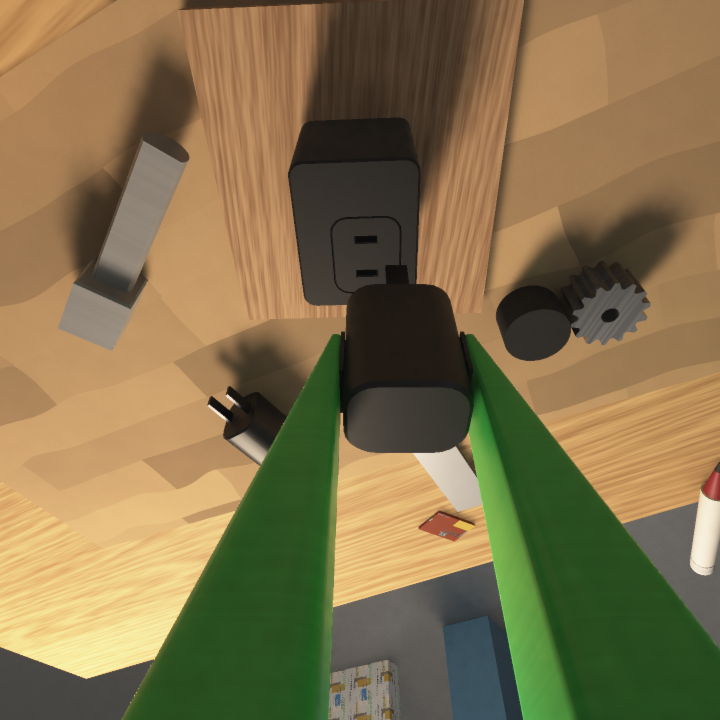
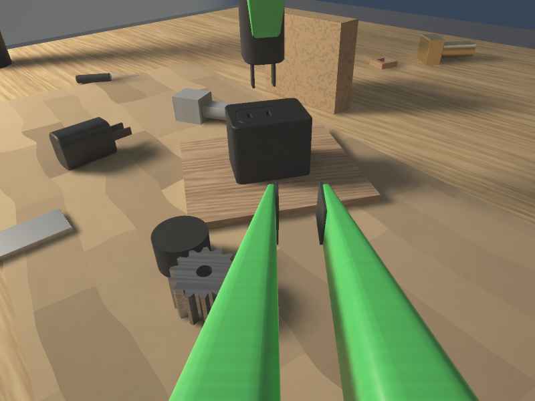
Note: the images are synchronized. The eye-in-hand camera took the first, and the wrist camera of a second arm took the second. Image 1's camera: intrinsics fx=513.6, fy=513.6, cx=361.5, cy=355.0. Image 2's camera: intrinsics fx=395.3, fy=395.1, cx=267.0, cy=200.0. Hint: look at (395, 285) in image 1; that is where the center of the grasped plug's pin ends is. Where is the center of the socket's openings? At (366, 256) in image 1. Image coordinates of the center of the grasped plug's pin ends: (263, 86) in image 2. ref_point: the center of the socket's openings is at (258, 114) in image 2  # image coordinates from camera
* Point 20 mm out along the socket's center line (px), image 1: (367, 289)
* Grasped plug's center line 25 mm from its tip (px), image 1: (399, 336)
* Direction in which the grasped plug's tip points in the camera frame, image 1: [0.00, -0.64, 0.76]
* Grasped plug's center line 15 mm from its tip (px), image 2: (262, 60)
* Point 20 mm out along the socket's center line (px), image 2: (257, 84)
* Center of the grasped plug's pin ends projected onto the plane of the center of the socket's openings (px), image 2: (264, 119)
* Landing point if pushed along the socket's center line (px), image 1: (391, 250)
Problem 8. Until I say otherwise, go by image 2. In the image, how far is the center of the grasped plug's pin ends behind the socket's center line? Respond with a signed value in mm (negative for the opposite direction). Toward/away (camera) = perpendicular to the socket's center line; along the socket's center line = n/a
-8
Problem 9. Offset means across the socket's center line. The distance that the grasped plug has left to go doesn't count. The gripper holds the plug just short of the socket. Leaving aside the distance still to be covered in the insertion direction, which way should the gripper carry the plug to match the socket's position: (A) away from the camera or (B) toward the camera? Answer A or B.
A
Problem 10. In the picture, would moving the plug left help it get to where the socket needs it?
Yes
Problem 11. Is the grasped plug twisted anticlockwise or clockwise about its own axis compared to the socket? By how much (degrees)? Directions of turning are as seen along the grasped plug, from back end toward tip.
2 degrees clockwise
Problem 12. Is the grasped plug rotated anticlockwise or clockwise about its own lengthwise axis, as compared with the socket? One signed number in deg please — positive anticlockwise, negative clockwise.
-2
